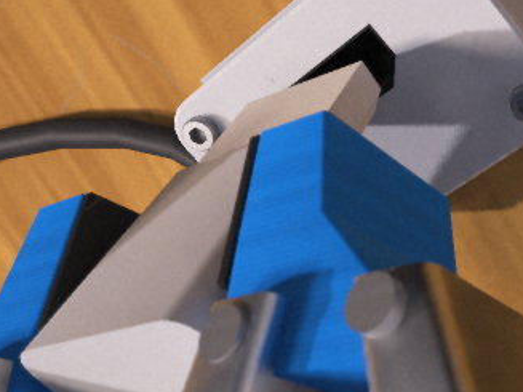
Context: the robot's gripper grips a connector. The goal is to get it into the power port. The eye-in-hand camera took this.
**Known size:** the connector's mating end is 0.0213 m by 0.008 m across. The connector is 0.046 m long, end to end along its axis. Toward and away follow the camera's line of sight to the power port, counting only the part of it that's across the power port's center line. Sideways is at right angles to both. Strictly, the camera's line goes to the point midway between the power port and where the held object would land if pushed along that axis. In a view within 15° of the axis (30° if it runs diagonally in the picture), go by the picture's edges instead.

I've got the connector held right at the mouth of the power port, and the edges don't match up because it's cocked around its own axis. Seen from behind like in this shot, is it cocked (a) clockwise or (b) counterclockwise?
a

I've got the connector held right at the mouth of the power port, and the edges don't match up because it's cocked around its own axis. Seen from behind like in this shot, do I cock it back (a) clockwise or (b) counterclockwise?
b

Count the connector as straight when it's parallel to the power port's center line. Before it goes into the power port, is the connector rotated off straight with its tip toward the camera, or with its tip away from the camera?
It's rotated with its tip toward the camera.

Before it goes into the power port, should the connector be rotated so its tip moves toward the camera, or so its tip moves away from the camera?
It should be rotated so its tip moves away from the camera.

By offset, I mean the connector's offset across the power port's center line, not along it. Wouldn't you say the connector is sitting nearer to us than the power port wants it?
No

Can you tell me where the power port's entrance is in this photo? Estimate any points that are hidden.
(336, 90)

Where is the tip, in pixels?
(319, 103)

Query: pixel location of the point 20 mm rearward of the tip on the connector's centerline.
(255, 195)

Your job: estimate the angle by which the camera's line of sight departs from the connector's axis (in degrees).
43

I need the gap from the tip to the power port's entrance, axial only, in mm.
4.8

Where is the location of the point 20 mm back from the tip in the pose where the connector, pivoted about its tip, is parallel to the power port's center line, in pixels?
(256, 166)

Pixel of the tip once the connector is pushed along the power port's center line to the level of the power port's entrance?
(331, 91)
